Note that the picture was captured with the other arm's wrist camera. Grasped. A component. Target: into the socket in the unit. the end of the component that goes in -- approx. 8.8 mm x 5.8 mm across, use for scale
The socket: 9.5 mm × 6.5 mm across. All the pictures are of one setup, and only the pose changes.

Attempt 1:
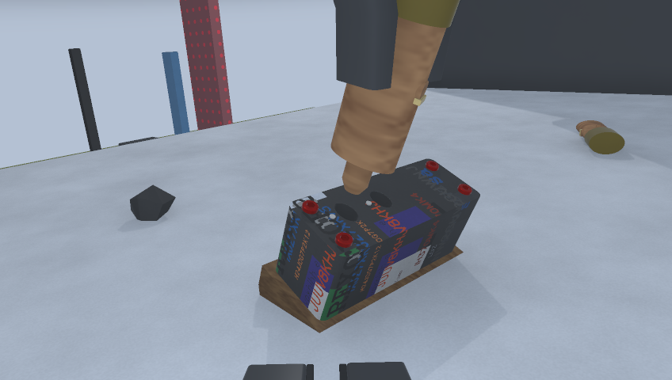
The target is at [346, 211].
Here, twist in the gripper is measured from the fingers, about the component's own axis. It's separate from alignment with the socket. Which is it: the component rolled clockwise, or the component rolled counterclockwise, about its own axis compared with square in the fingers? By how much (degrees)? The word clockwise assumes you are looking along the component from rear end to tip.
24° counterclockwise
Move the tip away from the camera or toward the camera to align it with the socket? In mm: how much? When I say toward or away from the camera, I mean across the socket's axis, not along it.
0.2 mm toward
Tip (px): [352, 190]

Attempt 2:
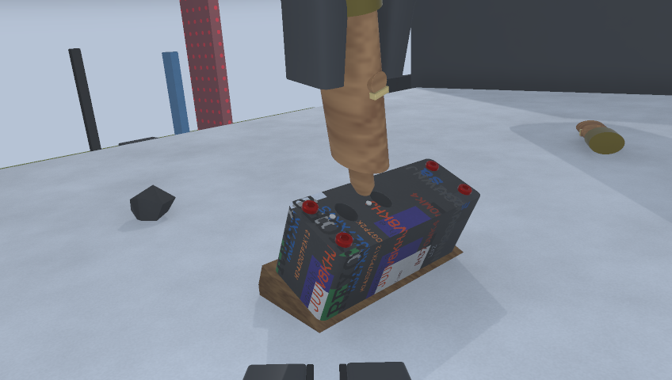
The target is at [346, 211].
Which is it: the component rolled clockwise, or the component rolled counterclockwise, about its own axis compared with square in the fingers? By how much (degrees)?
2° clockwise
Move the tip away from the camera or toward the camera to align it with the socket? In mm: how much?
2.8 mm away
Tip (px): [363, 191]

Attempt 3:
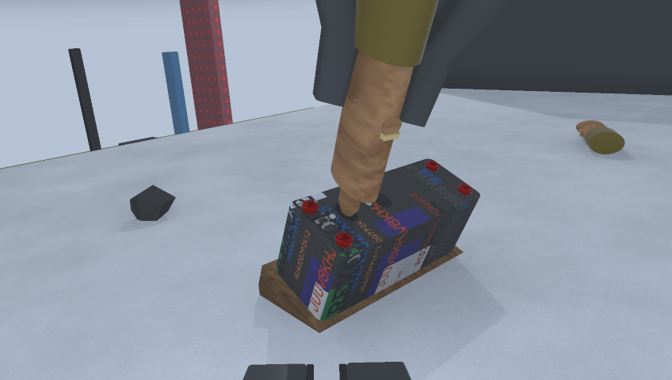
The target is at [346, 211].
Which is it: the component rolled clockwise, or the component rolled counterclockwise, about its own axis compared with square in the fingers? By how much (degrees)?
29° counterclockwise
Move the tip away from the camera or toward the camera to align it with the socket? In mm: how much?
0.0 mm
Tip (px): [346, 210]

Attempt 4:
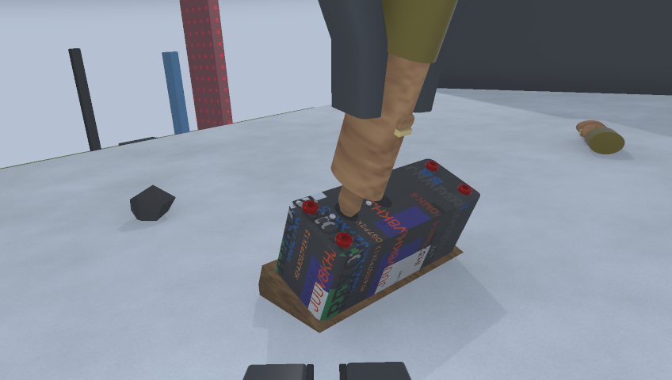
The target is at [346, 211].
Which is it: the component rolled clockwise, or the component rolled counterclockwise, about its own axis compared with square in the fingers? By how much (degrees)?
6° counterclockwise
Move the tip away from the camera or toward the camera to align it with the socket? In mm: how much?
0.2 mm away
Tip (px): [346, 211]

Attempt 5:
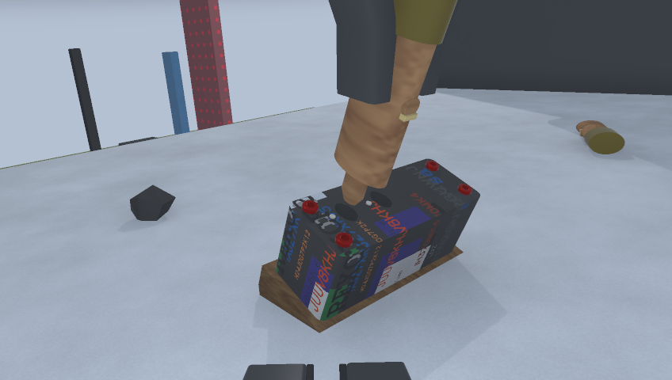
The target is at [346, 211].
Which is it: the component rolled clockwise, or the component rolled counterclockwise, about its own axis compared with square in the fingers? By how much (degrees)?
0°
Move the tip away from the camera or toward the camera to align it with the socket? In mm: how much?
0.0 mm
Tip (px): [350, 200]

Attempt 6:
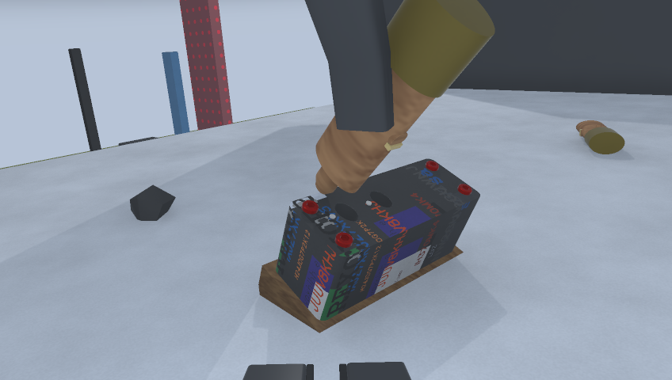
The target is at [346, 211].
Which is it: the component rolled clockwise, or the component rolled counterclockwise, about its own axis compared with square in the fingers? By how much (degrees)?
21° clockwise
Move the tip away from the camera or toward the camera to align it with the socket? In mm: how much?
7.6 mm toward
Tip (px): [321, 187]

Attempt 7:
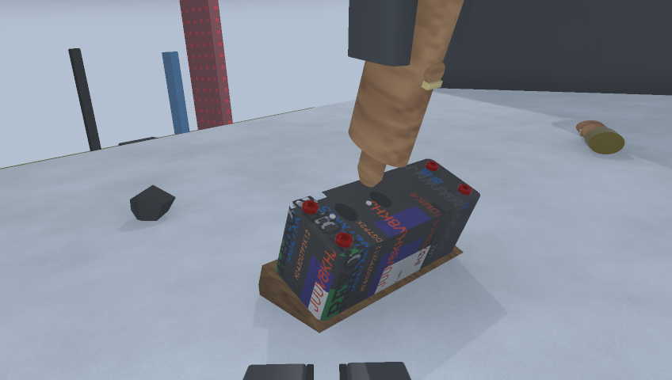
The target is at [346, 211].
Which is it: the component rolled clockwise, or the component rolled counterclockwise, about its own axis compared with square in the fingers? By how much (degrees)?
0°
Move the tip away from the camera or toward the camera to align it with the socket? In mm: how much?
7.5 mm away
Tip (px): [367, 181]

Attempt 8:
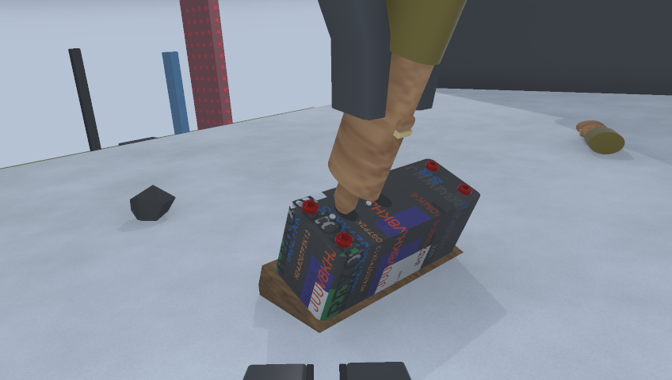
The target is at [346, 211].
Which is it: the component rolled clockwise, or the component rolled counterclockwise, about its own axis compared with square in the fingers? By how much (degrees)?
0°
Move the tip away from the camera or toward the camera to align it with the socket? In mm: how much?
2.2 mm away
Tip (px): [341, 208]
